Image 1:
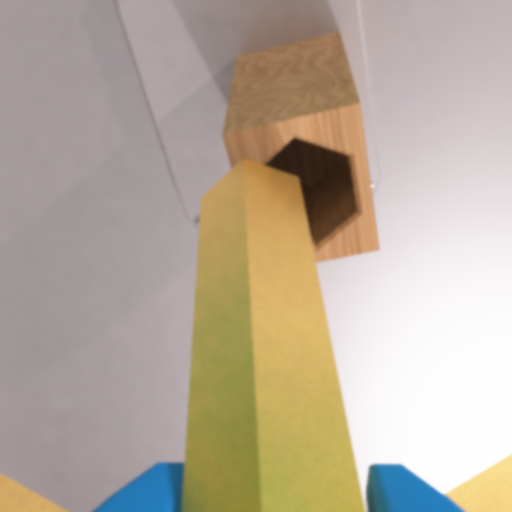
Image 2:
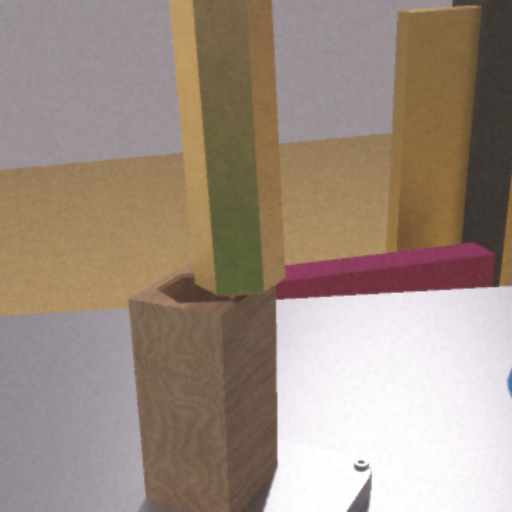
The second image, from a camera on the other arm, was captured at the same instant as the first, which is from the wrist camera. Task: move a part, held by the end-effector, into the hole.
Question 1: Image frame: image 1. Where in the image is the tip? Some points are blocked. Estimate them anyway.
(255, 212)
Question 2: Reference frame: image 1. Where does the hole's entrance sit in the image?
(305, 196)
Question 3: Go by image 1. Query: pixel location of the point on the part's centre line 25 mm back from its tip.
(258, 259)
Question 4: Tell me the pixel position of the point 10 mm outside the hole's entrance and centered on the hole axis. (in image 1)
(306, 212)
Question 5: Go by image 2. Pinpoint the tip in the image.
(240, 283)
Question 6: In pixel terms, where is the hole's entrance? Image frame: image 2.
(203, 286)
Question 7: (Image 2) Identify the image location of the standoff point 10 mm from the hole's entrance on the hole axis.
(202, 257)
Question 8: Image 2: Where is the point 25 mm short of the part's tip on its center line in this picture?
(234, 204)
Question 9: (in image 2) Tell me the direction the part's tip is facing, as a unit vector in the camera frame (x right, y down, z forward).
[0.09, 0.93, 0.36]
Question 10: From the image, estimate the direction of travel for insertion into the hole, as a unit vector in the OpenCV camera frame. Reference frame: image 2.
[0.05, 0.91, 0.40]
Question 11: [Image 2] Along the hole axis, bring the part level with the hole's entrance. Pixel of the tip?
(240, 292)
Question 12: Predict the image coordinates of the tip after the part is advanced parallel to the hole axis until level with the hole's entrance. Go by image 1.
(255, 208)
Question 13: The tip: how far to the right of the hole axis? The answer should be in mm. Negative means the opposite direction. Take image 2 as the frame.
11.5
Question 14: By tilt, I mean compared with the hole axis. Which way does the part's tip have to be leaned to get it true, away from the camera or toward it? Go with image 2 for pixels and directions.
Away
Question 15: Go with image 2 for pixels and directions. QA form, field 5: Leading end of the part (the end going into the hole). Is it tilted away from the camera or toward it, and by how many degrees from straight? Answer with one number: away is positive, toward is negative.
-3°
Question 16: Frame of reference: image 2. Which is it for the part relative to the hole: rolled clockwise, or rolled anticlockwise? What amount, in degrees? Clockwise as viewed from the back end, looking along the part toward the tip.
Clockwise, 2°
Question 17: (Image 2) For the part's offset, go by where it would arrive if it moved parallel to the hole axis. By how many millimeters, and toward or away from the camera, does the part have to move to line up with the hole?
6.2 mm away from the camera.
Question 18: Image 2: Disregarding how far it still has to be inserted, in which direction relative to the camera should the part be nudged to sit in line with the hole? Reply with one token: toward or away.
away
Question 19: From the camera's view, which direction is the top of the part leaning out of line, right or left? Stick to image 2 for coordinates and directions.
Left
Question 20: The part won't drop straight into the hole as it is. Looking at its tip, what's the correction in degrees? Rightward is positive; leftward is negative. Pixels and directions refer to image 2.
-2°
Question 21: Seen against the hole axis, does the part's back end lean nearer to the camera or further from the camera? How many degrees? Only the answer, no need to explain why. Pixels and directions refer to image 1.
0°
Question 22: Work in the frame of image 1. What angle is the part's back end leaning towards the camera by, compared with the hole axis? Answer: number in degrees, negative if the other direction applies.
0
